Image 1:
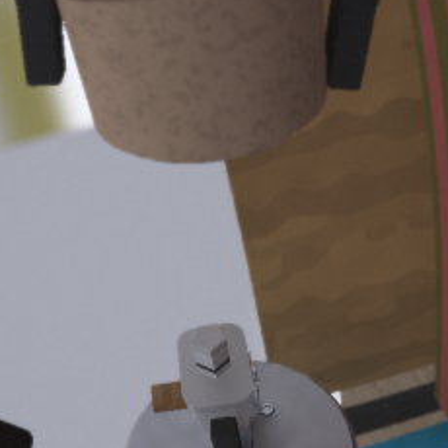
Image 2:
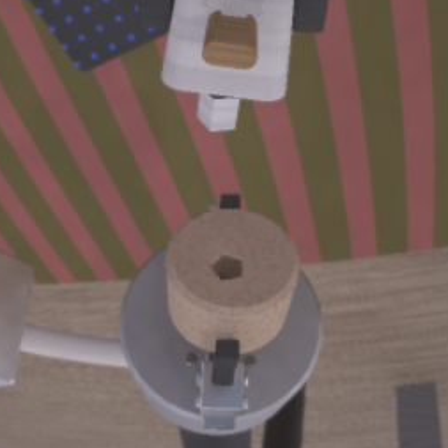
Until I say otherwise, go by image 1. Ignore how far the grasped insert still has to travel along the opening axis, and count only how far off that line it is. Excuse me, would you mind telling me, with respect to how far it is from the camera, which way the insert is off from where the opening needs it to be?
Too near the camera
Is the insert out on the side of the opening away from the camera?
No
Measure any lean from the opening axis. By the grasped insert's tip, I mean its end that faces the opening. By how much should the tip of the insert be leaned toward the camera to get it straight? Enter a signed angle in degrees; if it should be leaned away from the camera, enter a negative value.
-3.8°
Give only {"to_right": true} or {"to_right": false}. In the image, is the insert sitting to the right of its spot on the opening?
{"to_right": false}
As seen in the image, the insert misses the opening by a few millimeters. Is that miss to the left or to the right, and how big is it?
To the left, 4.1 mm
